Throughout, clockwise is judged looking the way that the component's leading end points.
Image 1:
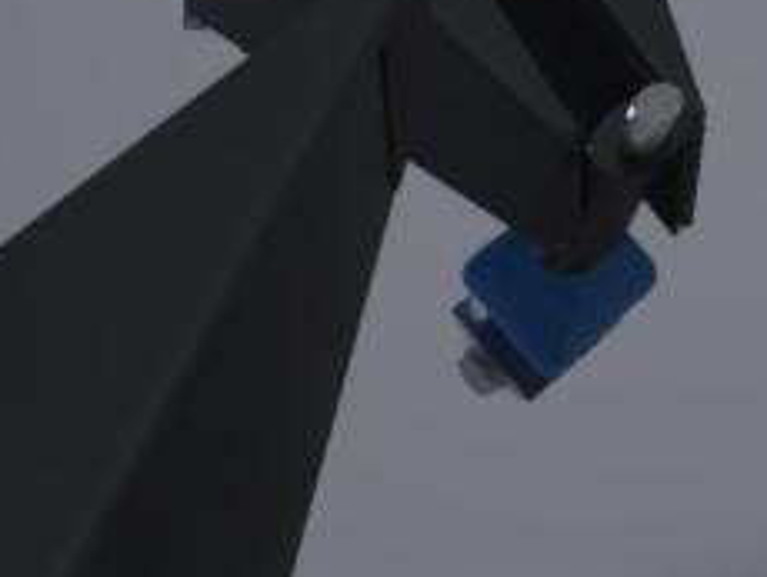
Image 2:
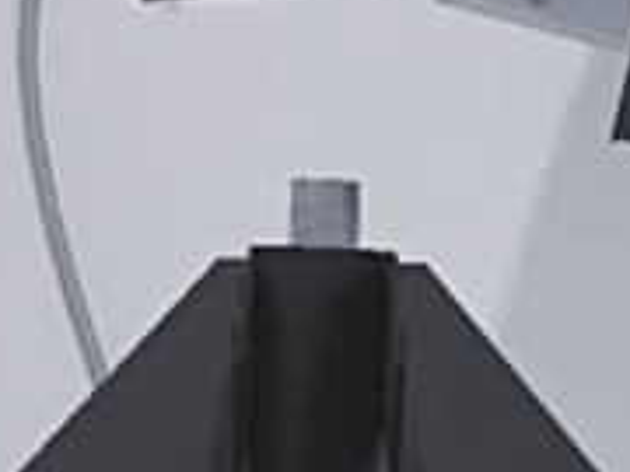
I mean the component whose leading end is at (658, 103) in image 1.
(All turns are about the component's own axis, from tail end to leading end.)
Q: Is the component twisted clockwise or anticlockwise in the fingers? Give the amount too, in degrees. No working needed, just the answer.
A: 27° clockwise
